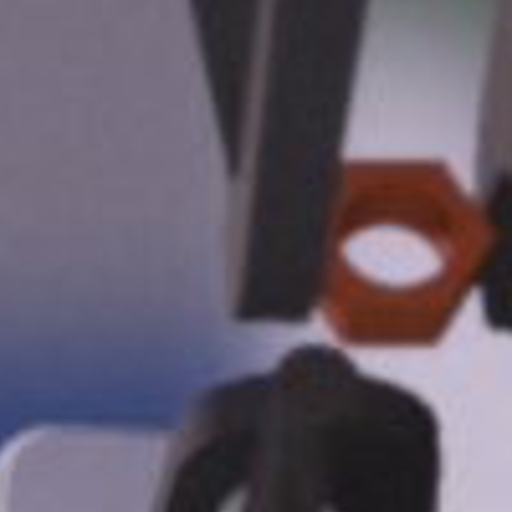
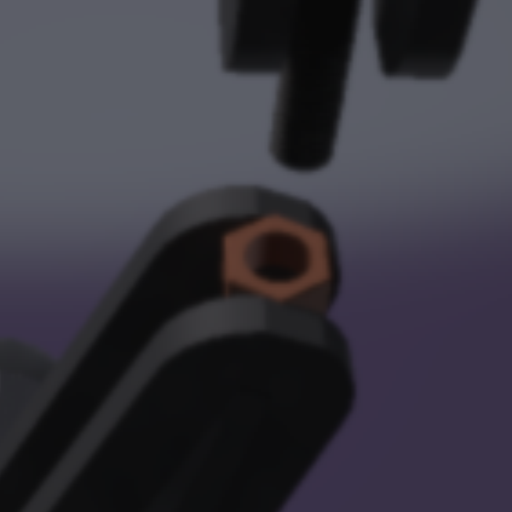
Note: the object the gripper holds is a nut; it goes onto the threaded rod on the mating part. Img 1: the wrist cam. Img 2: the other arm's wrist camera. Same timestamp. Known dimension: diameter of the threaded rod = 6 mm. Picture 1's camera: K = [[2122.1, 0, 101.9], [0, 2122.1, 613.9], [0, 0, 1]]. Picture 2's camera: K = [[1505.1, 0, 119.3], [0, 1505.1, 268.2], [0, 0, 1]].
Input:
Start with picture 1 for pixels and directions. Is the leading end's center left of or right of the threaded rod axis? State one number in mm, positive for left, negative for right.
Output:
-2
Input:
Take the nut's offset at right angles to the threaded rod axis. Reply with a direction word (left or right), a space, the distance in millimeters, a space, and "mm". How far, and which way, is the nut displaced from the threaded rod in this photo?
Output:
right 2 mm
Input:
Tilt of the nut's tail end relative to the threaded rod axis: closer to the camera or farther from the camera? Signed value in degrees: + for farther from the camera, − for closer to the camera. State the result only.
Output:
-4
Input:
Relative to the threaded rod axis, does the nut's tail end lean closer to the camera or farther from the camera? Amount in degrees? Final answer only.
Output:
Closer, 4°
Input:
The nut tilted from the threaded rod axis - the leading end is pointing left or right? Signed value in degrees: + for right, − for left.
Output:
3
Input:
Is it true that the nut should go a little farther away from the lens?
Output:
No
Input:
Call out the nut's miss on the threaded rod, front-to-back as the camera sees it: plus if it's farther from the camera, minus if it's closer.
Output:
+2 mm
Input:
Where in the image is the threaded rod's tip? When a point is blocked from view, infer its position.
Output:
[318, 380]
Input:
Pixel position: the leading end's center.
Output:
[387, 276]
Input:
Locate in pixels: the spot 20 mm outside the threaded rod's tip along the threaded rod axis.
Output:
[366, 203]
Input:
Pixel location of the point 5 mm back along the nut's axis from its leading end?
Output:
[396, 233]
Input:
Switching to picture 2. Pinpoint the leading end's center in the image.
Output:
[277, 256]
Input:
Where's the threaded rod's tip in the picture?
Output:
[301, 151]
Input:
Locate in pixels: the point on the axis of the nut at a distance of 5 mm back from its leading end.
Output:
[274, 290]
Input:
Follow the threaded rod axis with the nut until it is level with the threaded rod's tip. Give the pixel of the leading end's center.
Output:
[291, 171]
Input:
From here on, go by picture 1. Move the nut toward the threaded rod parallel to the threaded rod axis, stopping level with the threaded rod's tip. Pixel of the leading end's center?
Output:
[359, 368]
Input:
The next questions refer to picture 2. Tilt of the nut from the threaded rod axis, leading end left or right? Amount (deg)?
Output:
Left, 2°
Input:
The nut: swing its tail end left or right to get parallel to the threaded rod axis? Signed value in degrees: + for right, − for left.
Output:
-2
